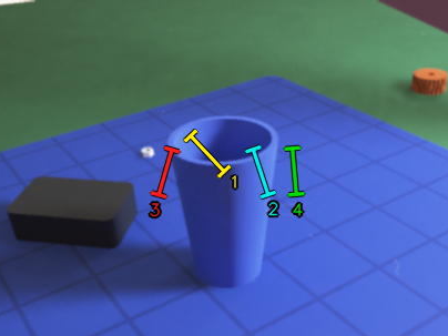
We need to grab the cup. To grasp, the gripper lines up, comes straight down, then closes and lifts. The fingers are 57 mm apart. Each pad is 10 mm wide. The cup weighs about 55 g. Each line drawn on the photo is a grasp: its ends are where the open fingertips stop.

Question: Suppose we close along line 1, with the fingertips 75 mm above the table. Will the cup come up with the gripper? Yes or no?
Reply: Yes
